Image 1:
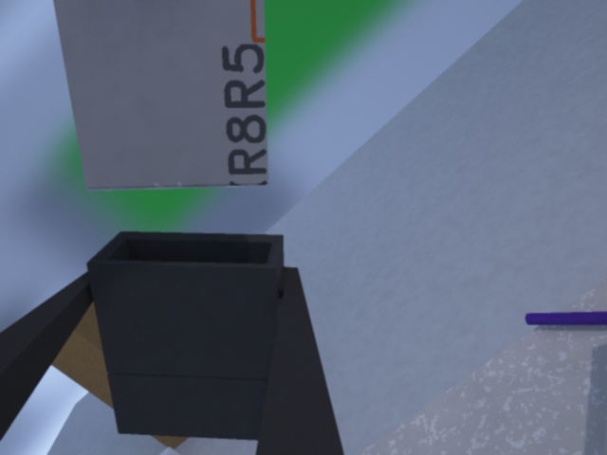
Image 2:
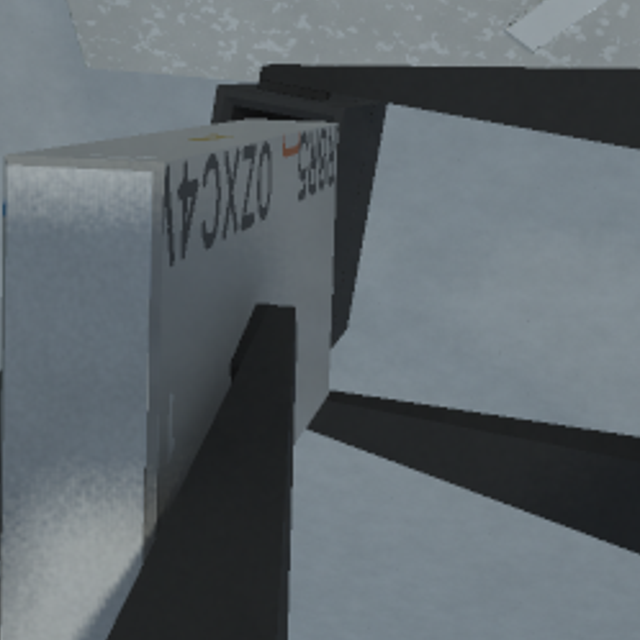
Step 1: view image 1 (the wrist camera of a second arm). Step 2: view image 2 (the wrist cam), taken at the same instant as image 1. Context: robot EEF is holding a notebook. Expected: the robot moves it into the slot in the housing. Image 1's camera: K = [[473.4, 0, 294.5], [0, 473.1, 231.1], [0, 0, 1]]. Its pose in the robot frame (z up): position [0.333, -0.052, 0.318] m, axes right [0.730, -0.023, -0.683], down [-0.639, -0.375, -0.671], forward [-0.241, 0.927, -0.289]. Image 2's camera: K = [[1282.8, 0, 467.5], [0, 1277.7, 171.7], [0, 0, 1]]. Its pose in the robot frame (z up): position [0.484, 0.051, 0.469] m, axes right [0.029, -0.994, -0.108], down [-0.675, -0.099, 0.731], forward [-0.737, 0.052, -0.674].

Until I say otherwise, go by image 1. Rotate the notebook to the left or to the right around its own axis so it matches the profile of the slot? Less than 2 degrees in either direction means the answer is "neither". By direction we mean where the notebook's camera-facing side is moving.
Left
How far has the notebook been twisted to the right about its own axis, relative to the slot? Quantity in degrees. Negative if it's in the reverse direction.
+8
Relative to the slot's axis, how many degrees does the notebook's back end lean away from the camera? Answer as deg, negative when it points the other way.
0
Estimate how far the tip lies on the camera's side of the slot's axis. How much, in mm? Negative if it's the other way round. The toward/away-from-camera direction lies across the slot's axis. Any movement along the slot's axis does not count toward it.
+13.9
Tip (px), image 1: (182, 181)
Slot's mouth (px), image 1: (191, 247)
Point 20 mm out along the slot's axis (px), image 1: (186, 196)
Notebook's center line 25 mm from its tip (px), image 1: (175, 102)
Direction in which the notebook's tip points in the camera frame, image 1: [0.00, 0.93, 0.38]
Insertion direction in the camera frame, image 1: [0.00, 0.93, 0.38]
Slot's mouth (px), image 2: (255, 241)
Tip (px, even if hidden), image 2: (290, 256)
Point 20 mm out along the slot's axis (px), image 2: (234, 253)
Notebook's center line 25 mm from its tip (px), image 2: (264, 275)
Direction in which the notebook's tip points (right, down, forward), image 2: [0.06, -0.08, 1.00]
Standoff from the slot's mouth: 29.7 mm
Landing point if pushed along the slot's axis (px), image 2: (316, 238)
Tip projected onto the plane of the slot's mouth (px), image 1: (190, 263)
